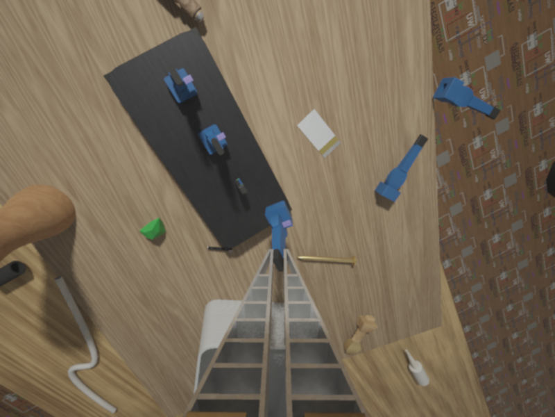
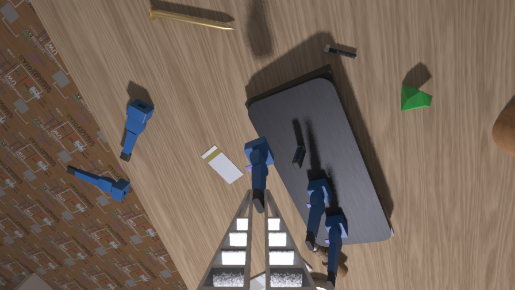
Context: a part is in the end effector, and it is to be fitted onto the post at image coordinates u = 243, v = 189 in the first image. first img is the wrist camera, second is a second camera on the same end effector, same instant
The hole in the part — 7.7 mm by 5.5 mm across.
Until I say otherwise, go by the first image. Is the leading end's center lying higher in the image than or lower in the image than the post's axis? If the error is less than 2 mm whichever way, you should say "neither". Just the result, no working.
Lower

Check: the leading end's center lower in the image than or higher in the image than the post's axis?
Lower

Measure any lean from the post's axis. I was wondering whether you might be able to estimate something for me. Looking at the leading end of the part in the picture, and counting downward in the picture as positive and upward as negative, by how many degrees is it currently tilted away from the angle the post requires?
-6.4°

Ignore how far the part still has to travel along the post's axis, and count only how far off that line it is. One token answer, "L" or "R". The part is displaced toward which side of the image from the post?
R

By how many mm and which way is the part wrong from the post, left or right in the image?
27.0 mm right

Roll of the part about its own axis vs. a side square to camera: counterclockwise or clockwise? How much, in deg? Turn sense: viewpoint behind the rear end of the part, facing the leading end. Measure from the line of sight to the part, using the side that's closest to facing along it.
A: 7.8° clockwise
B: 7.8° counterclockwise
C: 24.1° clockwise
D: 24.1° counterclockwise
D

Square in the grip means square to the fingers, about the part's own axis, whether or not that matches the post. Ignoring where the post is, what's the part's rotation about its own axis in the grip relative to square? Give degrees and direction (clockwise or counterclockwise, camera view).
23.0° counterclockwise

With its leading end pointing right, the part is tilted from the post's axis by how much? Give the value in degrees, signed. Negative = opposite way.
+16.2

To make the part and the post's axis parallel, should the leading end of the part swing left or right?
Left

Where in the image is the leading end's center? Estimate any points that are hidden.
[279, 213]

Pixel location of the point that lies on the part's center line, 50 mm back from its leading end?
[278, 246]

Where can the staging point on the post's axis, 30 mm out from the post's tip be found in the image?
[249, 200]

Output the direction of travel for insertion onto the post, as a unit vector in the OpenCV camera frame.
[-0.27, -0.31, 0.91]

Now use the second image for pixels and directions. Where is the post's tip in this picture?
[296, 165]

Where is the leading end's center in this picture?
[259, 149]

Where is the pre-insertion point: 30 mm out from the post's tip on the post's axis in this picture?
[288, 189]

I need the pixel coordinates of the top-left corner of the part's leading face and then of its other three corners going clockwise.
[244, 143], [264, 135], [274, 156], [254, 163]

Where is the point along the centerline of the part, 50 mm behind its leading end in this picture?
[258, 186]

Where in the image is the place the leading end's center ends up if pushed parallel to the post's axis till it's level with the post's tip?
[264, 141]

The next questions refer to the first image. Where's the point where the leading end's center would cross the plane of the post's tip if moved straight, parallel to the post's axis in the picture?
[274, 208]

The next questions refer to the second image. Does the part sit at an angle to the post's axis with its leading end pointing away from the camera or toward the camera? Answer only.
Away

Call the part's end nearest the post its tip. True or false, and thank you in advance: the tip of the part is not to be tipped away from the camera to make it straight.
True

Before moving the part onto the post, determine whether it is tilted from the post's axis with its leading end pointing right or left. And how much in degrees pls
Left, 13.5°

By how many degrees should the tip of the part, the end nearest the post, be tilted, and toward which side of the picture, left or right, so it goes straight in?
13.5° to the right
